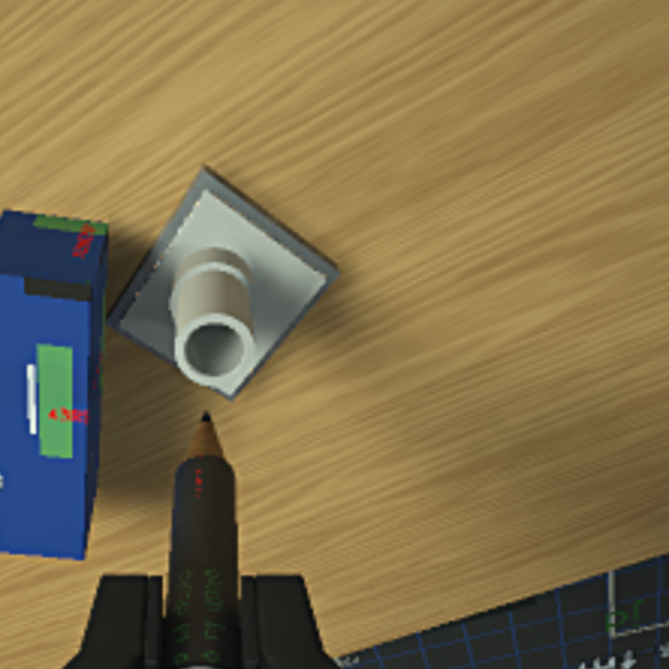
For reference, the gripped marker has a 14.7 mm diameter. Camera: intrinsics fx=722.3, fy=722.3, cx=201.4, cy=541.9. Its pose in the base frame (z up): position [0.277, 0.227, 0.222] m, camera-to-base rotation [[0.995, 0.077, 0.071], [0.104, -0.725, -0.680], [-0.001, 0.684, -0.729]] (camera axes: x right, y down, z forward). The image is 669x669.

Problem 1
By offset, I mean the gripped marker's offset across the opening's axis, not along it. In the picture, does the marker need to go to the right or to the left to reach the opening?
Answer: It needs to go to the right.
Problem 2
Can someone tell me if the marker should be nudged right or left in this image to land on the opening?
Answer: It should be nudged right.
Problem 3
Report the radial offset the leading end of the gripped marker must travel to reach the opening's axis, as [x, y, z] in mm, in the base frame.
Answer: [0.7, 14.1, 0.0]
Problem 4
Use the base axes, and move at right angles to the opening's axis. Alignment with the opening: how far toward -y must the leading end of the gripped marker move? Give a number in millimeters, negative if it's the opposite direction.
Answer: -14.1
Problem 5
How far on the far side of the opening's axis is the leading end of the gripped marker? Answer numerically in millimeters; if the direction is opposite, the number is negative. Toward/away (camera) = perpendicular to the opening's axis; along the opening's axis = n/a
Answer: 13.9
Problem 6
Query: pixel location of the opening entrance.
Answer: [214, 351]
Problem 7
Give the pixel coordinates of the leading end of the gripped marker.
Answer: [206, 413]
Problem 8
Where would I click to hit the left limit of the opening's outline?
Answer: [185, 352]
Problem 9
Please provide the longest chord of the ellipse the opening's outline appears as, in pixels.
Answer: 58
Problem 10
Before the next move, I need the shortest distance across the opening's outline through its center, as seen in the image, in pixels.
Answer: 53
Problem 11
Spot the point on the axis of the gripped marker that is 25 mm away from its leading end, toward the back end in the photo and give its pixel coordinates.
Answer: [205, 469]
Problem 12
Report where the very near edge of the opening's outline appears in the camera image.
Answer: [214, 324]
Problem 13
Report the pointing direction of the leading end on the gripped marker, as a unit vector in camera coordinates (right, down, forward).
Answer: [0.02, -0.68, 0.73]
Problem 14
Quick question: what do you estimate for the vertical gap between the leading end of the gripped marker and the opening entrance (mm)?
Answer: 8.1
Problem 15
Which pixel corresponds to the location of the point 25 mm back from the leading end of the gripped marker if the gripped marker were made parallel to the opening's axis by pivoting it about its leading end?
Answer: [206, 470]
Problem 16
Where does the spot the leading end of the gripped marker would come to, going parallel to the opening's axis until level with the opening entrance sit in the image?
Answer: [206, 397]
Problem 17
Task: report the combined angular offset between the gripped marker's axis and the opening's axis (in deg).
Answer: 1
